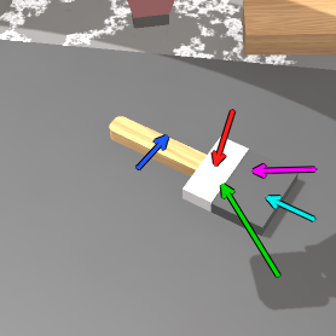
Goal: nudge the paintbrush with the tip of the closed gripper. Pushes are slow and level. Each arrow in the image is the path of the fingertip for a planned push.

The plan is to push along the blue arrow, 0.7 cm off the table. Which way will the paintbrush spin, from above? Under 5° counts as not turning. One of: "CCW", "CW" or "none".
CW
